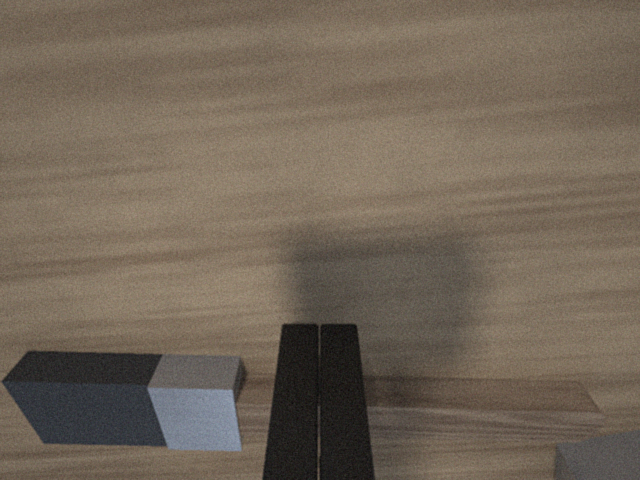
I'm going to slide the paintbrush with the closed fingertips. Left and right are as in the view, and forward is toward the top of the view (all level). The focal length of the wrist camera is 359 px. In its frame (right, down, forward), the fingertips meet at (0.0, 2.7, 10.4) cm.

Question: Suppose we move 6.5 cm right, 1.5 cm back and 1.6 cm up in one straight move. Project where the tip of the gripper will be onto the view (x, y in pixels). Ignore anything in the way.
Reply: (558, 418)

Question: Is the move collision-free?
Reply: Yes

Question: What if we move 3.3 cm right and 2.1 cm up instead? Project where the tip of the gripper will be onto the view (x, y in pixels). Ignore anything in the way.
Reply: (457, 401)

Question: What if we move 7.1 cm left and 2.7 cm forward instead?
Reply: (35, 258)
